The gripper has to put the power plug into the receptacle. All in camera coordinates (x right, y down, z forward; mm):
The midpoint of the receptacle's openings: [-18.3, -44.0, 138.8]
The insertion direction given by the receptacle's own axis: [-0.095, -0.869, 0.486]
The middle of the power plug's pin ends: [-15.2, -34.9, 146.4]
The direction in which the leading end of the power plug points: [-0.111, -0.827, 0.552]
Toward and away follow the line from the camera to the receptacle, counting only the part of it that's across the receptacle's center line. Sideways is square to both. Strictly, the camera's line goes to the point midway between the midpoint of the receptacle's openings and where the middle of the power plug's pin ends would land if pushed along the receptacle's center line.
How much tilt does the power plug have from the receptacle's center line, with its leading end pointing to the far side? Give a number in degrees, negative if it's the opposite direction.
4.5
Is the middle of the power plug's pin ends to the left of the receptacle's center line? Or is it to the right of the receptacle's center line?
right
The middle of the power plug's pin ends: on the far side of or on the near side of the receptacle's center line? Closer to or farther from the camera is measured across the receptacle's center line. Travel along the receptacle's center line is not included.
far side
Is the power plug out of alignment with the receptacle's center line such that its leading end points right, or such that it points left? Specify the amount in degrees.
left, 0.7°
